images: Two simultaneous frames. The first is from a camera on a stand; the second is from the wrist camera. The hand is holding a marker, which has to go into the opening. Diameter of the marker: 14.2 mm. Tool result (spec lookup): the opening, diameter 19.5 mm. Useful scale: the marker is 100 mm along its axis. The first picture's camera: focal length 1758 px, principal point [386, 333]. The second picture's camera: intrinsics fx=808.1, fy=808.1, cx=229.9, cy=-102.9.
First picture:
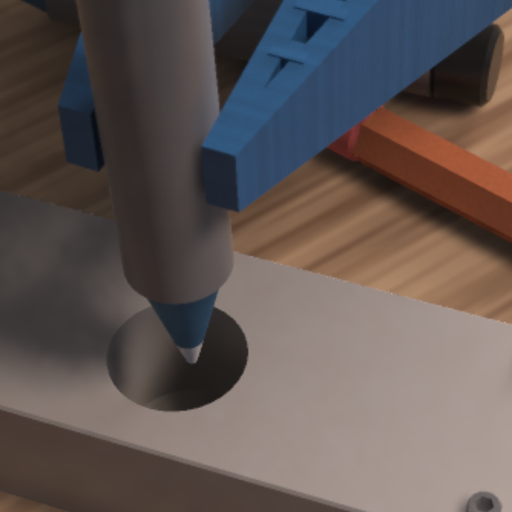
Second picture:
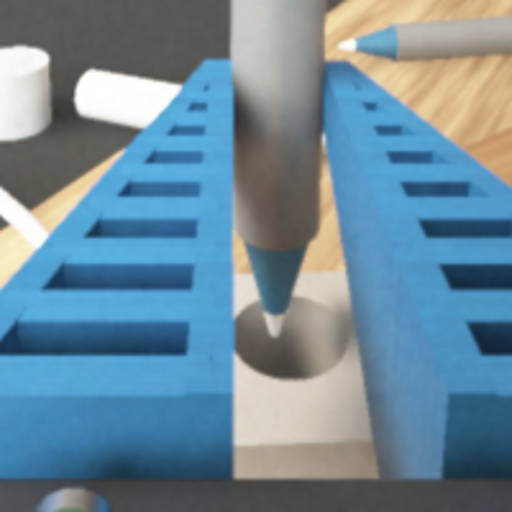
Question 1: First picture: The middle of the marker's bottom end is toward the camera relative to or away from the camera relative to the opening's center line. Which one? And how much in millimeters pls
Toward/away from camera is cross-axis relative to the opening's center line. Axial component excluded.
Toward, 1 mm

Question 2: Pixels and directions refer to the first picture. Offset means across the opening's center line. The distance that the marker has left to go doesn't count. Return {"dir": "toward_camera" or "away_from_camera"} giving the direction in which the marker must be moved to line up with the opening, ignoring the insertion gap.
{"dir": "away_from_camera"}

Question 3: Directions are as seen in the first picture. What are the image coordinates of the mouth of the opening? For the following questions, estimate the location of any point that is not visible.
[177, 354]

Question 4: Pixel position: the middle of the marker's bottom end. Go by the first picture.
[191, 359]

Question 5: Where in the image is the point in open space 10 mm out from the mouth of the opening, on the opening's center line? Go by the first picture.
[170, 308]

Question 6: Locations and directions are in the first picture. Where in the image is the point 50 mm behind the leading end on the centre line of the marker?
[155, 90]

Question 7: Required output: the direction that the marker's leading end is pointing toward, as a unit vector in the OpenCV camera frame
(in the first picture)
[0.00, 0.63, 0.78]

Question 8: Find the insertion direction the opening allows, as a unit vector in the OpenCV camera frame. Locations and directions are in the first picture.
[0.00, 0.63, 0.78]

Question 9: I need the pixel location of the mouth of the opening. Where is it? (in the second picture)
[288, 334]

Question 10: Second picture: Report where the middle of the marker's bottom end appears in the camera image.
[274, 333]

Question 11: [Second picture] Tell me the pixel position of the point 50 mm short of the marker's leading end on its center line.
[278, 49]

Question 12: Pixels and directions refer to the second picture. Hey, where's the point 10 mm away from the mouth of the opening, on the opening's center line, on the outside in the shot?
[289, 281]

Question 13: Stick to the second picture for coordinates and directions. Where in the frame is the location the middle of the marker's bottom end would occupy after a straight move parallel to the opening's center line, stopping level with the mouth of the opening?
[274, 334]

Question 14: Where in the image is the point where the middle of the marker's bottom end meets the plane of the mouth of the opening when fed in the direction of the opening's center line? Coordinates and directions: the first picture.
[192, 360]
